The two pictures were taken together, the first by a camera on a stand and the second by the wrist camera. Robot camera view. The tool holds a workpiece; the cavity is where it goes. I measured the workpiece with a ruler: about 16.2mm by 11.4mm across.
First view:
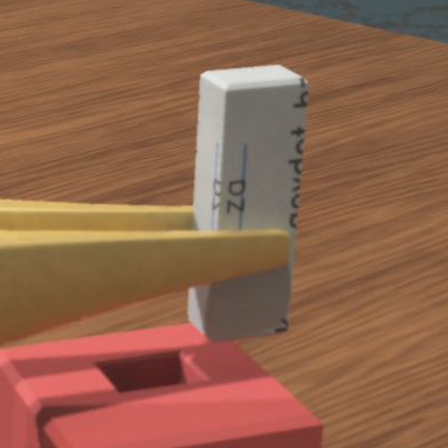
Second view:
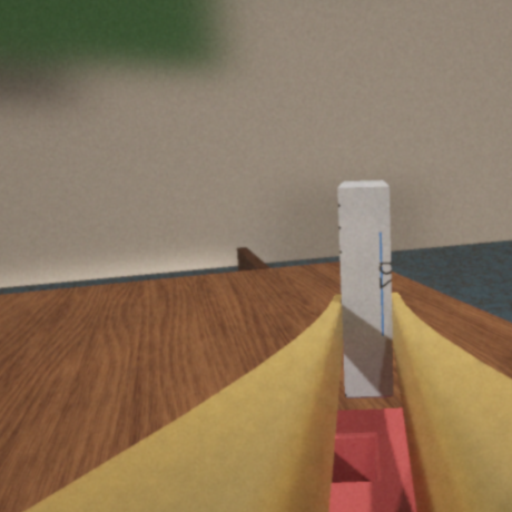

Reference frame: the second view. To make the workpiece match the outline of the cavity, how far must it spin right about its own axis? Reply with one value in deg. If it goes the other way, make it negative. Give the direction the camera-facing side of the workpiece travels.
+0.8
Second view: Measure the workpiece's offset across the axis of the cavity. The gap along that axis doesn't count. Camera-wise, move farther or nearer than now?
Nearer
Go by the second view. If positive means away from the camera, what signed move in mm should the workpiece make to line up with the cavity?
-15.3 mm
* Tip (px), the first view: (236, 328)
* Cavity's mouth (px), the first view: (151, 370)
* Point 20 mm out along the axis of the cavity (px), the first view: (155, 278)
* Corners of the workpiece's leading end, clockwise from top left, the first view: (193, 323), (259, 314), (281, 333), (212, 343)
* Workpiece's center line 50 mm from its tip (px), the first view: (254, 77)
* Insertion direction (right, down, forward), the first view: [0.01, 0.89, 0.45]
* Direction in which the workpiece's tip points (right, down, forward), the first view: [0.01, 0.89, 0.45]
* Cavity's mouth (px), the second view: (346, 455)
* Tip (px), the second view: (369, 385)
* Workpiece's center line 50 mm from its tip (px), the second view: (363, 184)
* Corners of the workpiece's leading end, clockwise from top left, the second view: (350, 374), (386, 373), (389, 397), (349, 398)
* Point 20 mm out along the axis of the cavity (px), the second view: (343, 370)
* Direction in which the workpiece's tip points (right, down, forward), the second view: [0.03, 0.99, 0.14]
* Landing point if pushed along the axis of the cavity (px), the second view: (370, 421)
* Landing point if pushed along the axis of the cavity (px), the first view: (233, 372)
